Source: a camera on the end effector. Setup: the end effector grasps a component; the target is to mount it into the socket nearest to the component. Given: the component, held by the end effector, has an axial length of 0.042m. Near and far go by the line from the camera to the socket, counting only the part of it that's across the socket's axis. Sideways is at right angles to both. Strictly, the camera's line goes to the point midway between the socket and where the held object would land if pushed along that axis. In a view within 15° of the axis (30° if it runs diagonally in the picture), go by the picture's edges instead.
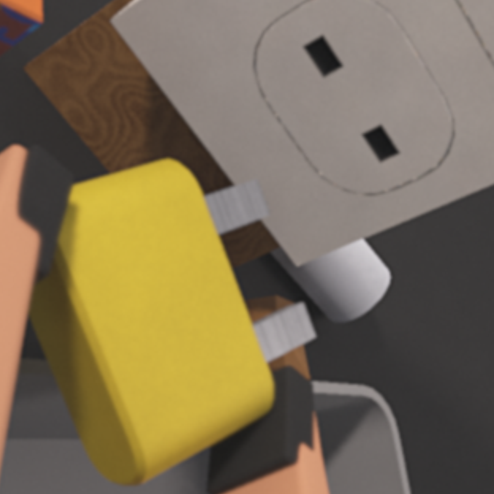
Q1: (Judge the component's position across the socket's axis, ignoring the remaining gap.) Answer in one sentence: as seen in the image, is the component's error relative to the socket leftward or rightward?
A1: Its error is rightward.
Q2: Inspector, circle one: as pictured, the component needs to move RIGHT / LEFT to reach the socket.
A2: Left
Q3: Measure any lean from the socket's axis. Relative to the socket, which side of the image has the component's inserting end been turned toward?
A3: Right
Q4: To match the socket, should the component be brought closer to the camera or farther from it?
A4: Closer
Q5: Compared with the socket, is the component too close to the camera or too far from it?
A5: Too far
